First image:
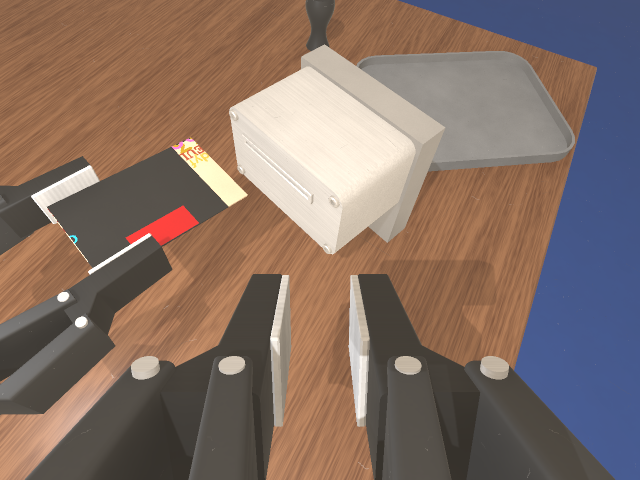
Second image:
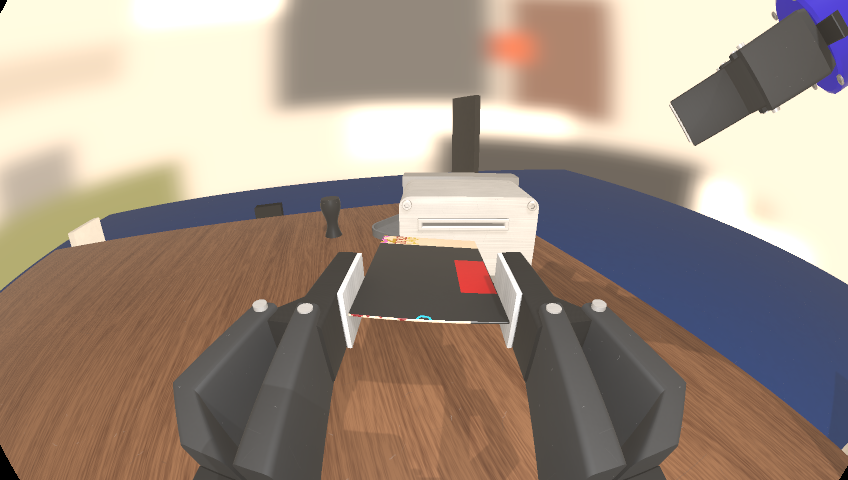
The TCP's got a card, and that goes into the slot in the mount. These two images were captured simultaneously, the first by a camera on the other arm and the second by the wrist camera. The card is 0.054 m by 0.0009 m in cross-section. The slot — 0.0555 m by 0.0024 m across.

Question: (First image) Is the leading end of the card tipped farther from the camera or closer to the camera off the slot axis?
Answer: Farther
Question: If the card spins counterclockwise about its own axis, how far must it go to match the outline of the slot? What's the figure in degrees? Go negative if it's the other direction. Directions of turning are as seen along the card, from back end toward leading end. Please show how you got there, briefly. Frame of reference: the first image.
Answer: Across its leading end, its midline runs from [192, 139] to [246, 193]
Matched to the slot, that would run from [192, 141] to [246, 191]
So it's rolled about 4° clockwise
Final answer: 4
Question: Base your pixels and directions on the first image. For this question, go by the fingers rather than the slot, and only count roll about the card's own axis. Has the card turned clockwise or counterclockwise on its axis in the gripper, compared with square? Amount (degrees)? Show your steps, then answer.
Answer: Across its leading end, its midline runs from [192, 139] to [246, 193]
Square in the fingers, that would run from [192, 141] to [246, 191]
So it's rolled about 4° clockwise
Final answer: 4° clockwise
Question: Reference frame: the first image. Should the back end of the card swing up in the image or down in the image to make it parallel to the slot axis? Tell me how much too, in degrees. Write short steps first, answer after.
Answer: Leading end at [218, 165]
50 mm back along its center line: [140, 207]
If it were straight, that would be at [142, 211]
The difference has a component of 4.0 px up in the image
At about 1.96 px/mm, that's 4.0 / 1.96 = 2.0 mm
Its back end leans asin(2.0 / 50) = 2° that way, so its leading end points down in the image
Final answer: 2° down
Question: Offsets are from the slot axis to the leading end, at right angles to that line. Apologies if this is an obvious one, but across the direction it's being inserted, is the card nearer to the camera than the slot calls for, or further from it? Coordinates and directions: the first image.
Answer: further
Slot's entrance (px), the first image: [274, 168]
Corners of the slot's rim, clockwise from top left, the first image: [244, 140], [307, 195], [307, 198], [245, 143]
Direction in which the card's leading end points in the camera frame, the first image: [0.72, -0.52, 0.46]
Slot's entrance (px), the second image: [464, 225]
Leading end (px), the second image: [429, 238]
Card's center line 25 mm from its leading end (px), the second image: [429, 254]
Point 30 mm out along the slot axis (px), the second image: [469, 242]
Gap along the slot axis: 23.0 mm
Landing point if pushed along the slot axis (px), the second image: [429, 225]
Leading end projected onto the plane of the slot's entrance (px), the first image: [249, 146]
